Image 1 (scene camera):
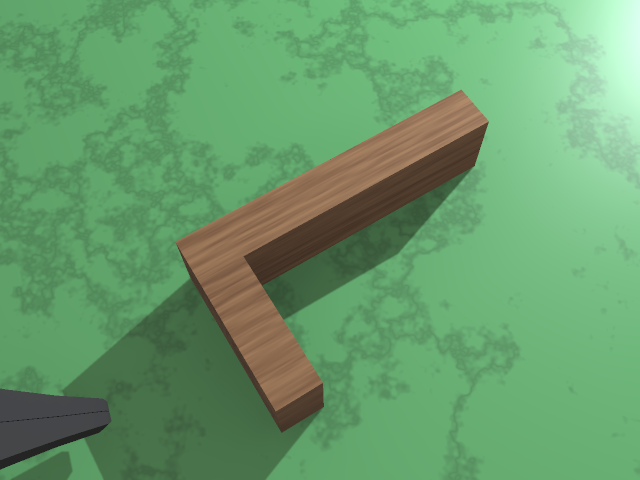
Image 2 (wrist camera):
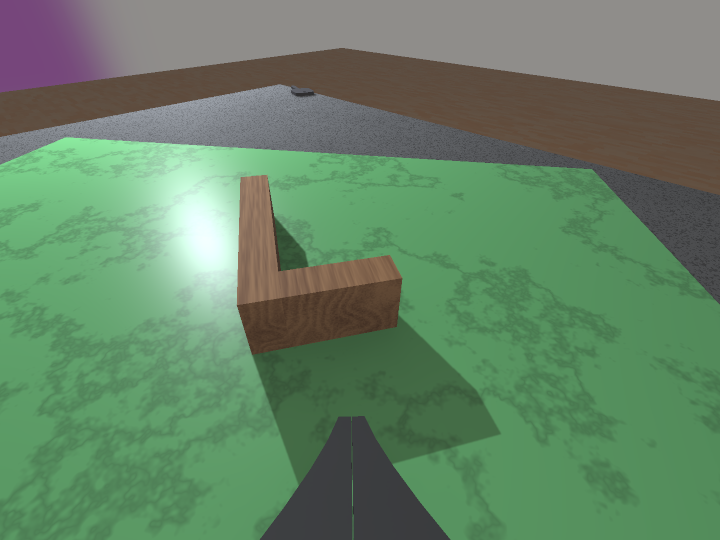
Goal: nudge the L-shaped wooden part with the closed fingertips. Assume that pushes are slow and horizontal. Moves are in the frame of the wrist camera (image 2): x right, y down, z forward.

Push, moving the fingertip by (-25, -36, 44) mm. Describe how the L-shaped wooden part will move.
It slides along with almost no turn.

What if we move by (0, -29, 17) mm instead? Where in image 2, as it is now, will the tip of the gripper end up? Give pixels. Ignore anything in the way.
(352, 321)

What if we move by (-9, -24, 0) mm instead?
(323, 346)

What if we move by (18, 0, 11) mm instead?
(404, 410)

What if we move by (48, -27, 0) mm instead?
(509, 338)
